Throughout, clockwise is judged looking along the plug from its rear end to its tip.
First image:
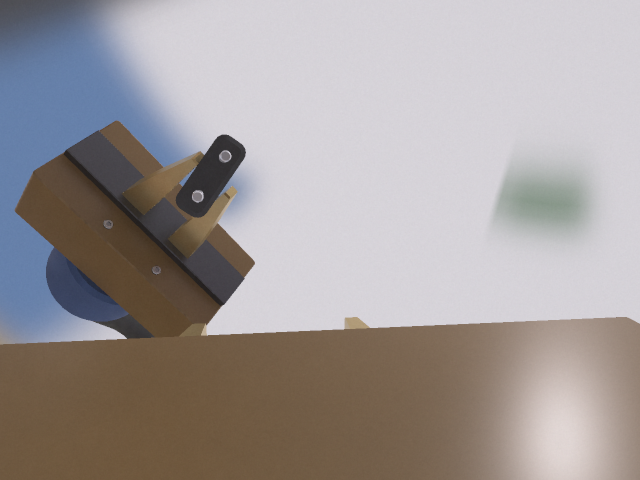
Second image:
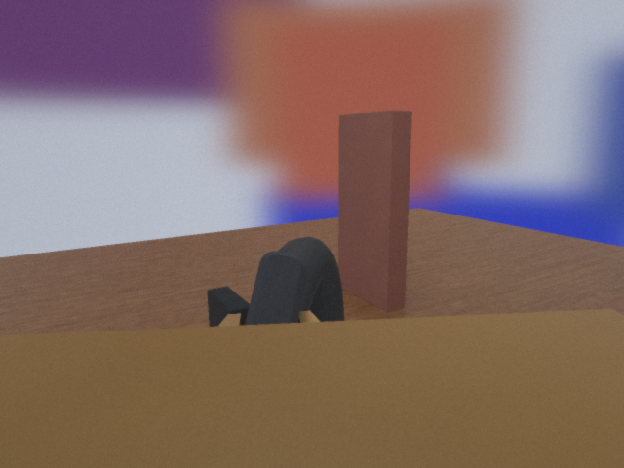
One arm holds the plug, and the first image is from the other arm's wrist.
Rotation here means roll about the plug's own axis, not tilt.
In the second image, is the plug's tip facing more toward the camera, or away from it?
Away
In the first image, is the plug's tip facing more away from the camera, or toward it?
Toward
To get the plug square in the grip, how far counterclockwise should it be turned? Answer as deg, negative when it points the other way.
13
